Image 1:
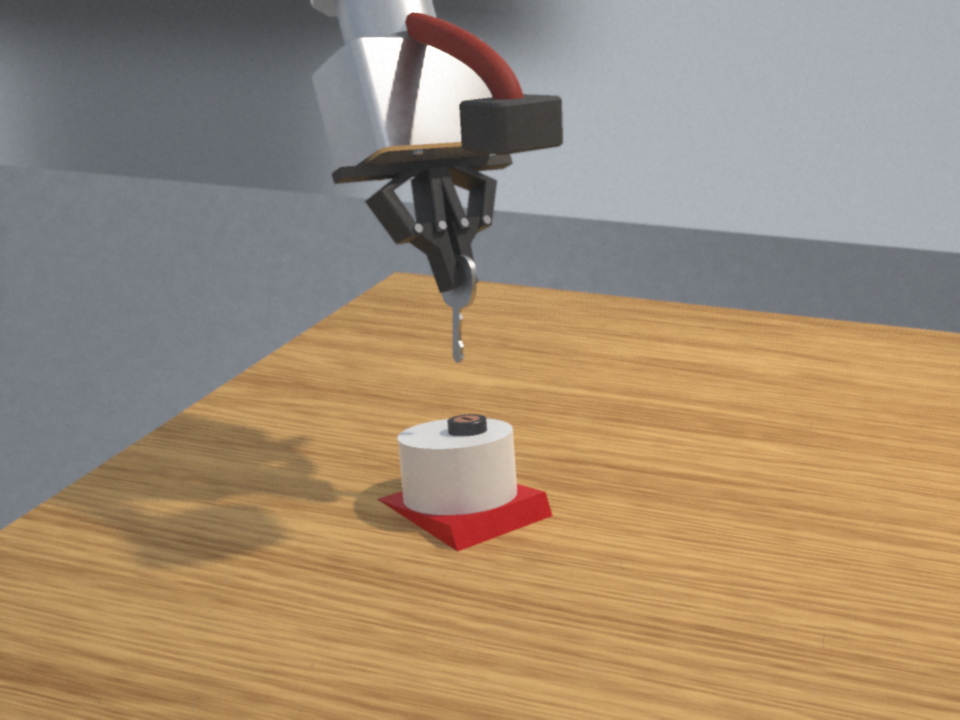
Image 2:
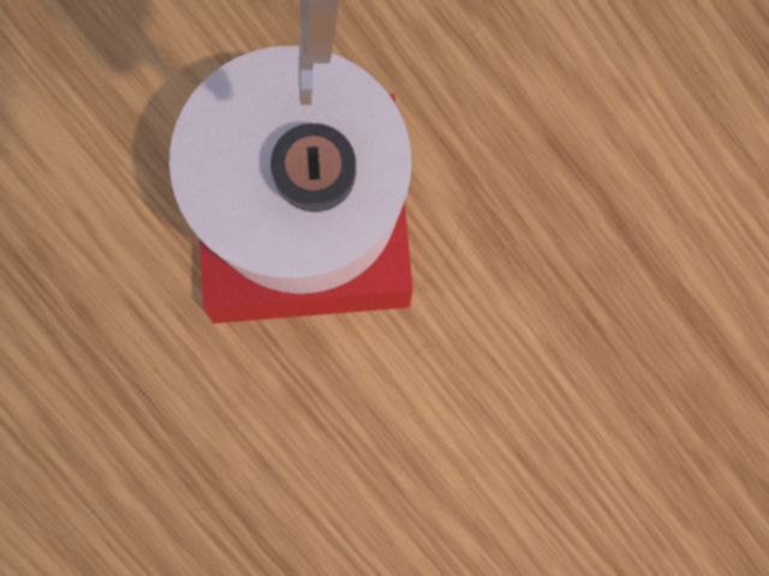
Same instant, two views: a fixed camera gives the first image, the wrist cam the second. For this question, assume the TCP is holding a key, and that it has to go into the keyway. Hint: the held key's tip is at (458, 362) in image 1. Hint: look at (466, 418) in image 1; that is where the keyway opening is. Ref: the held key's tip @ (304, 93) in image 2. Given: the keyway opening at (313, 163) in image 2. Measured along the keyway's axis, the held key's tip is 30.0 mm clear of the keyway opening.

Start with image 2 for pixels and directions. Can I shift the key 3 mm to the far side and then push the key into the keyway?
Not yet. That move goes the wrong way. Swing the key's tail end 5° left, pivoting on its leading end. Shift the key 3 mm to the near side. Then guide it straight in.
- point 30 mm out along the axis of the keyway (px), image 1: (462, 363)
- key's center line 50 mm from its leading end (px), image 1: (458, 267)
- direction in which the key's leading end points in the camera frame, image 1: [0.00, 0.99, 0.13]
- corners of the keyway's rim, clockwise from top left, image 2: (306, 146), (318, 146), (320, 179), (308, 180)
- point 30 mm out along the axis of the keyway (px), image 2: (305, 110)
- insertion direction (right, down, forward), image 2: [-0.06, 0.12, 0.99]
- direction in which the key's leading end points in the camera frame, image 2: [-0.15, 0.12, 0.98]
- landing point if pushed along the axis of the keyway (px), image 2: (312, 150)
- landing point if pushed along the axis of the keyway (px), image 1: (462, 417)
